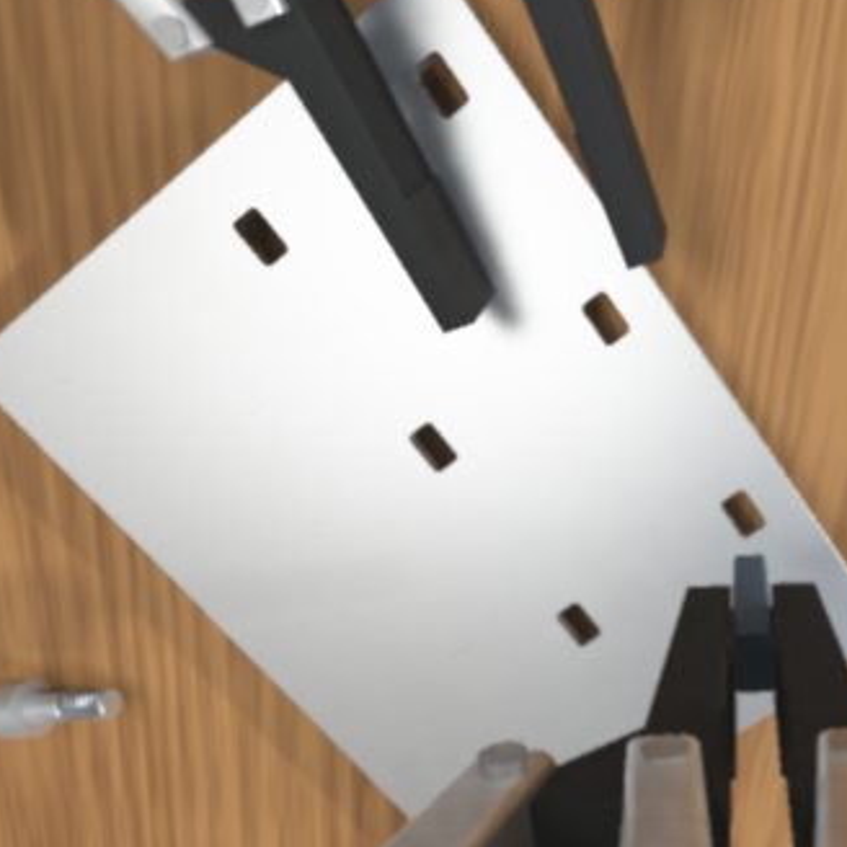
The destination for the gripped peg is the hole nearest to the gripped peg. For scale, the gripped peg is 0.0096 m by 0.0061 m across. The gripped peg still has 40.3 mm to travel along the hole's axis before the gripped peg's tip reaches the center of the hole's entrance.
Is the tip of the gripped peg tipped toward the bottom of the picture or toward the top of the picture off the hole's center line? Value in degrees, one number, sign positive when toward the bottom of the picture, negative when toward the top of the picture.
0
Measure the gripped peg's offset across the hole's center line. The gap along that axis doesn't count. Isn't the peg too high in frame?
No
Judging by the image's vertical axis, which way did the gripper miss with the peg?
Down
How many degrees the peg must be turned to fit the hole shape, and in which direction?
32° counterclockwise
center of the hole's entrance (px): (743, 514)
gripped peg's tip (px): (750, 578)
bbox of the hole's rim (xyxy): [717, 487, 768, 540]
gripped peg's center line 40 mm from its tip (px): (754, 660)
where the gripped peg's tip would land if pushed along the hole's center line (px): (747, 526)
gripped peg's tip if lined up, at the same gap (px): (744, 563)
